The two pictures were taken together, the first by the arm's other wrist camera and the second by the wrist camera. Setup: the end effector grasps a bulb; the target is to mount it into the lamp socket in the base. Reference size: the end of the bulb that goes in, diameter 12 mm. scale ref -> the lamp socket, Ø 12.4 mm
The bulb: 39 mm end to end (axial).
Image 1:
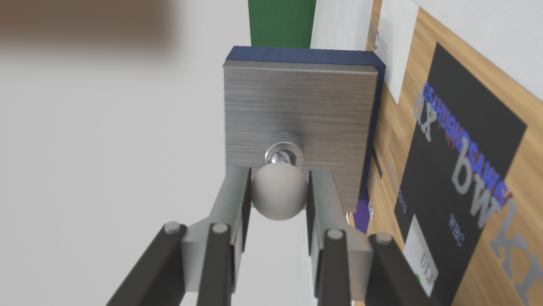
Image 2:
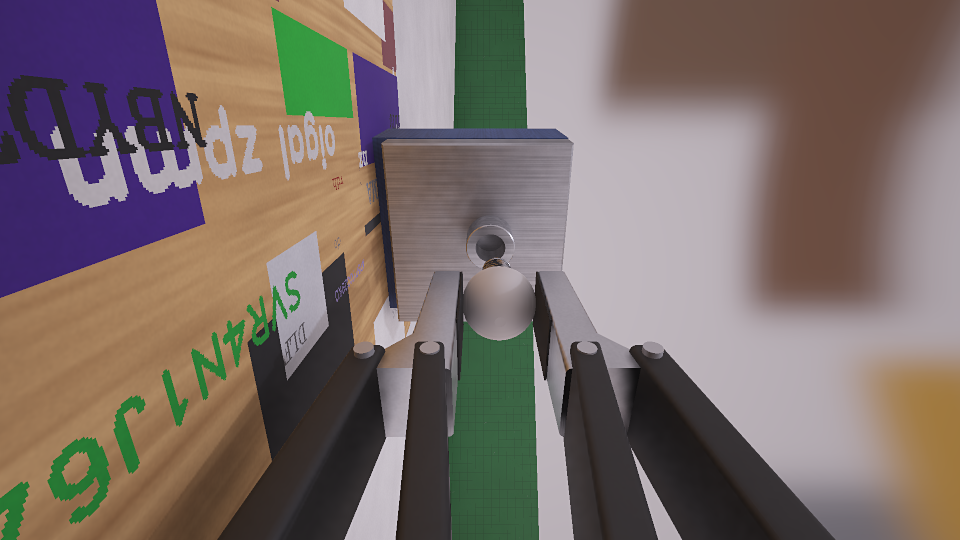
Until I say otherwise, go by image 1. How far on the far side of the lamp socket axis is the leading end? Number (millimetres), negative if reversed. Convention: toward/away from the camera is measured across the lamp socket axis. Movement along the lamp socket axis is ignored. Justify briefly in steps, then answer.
Image 1: leading end at (280, 161), lamp socket at (284, 160)
Image 2: leading end at (496, 270), lamp socket at (490, 248)
Let g be the gap along the axis, d the offset away from image 1's camera, and s the offset to the right in image 1
s ≈ -2.2 mm
In image 1 it looks 0.6 mm out along the axis: 0.46 g + 0.89 d + 0.01 s = 0.6
In image 2 it looks 8.9 mm out along the axis: 0.38 g - 0.93 d - 0.04 s = 8.9
Solving: g = 11.0 mm, d = -5.0 mm
So: -5.0

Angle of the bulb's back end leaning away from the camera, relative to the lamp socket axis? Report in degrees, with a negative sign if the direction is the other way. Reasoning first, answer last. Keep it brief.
Leading end at (280, 161)
30 mm back along its center line: (279, 195)
If it were straight, that would be at (278, 194)
The difference has a component of 1.0 px farther from the camera
At about 2.01 px/mm, that's 1.0 / 2.01 = 0.5 mm
Its back end leans asin(0.5 / 30) = 1° that way, so its leading end points closer to the camera
So: 1

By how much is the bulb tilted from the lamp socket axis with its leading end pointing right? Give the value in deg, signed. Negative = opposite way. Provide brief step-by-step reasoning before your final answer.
Leading end at (280, 161)
30 mm back along its center line: (279, 195)
If it were straight, that would be at (278, 194)
The difference has a component of 0.4 px right
At about 2.38 px/mm, that's 0.4 / 2.38 = 0.2 mm
Its back end leans asin(0.2 / 30) = 0° that way
So: 0
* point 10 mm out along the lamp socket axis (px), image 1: (284, 169)
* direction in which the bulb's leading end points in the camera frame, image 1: [0.04, -0.46, 0.89]
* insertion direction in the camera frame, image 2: [0.00, -0.42, 0.91]
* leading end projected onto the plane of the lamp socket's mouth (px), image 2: (495, 259)
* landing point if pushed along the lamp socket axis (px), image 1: (280, 151)

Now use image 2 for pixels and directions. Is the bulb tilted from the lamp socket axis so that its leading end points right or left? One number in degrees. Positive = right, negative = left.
0

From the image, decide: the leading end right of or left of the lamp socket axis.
right

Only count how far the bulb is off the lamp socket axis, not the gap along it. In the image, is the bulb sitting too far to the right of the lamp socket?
Yes
